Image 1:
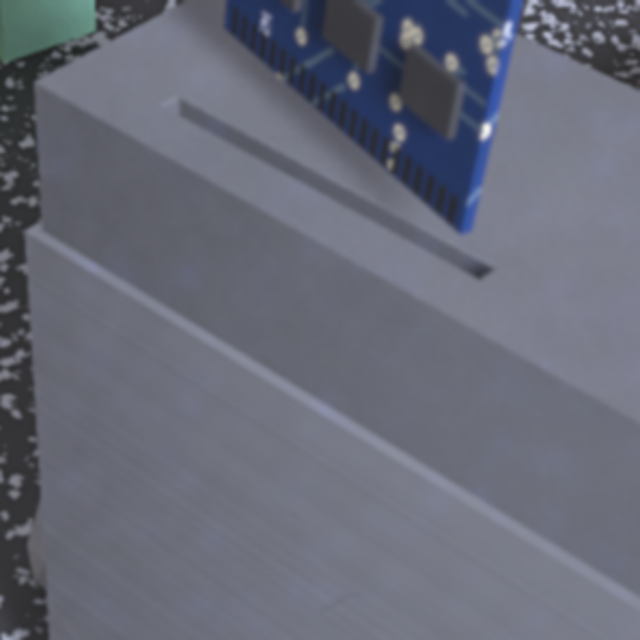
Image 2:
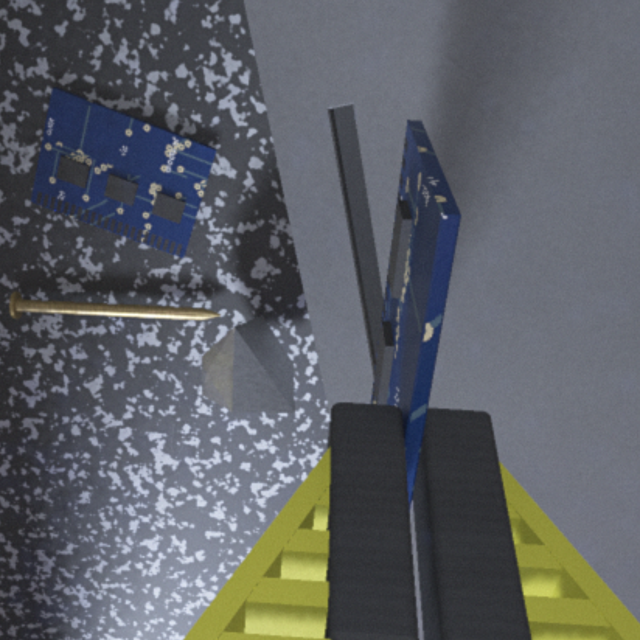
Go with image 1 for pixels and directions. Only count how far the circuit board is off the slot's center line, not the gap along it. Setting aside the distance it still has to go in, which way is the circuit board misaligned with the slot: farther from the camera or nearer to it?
Farther
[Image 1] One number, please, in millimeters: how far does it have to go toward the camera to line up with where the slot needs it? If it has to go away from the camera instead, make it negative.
+1.7 mm
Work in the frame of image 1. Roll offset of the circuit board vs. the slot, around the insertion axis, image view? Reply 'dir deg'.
cw 15
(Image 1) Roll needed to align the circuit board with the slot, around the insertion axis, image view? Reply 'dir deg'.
ccw 15
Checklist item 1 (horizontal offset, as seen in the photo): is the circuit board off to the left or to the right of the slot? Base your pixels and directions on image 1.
Right
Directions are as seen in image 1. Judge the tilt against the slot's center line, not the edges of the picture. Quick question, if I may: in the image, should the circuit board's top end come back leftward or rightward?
It should come back 3° leftward.
